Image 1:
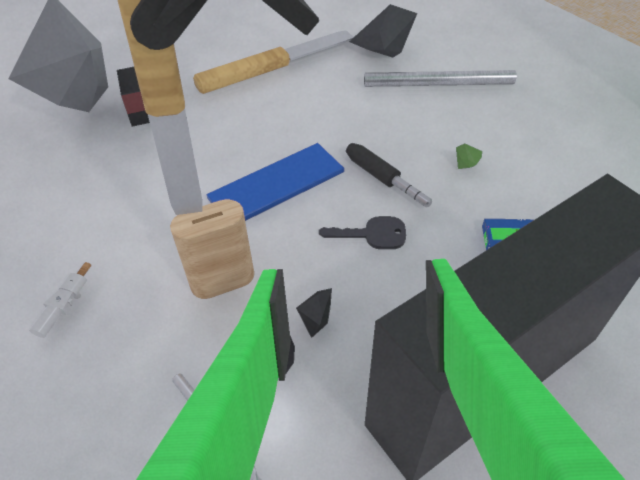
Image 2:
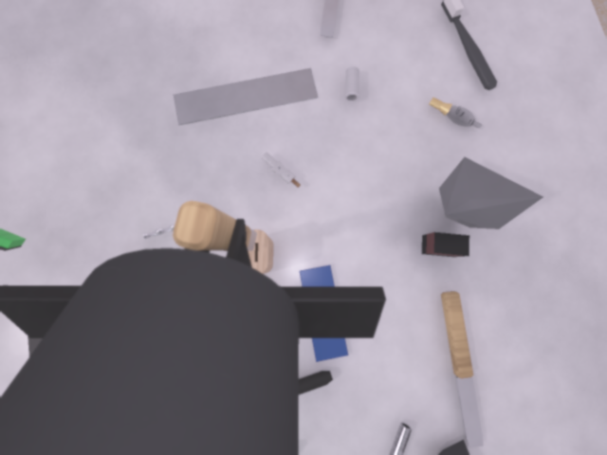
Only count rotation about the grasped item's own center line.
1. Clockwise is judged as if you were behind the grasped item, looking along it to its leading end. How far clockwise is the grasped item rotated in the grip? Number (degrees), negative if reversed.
+12
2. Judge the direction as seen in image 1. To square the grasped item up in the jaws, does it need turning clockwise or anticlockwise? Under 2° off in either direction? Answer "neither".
Anticlockwise
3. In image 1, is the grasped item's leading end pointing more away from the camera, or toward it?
Away
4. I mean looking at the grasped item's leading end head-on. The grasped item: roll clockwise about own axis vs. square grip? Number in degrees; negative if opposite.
-12
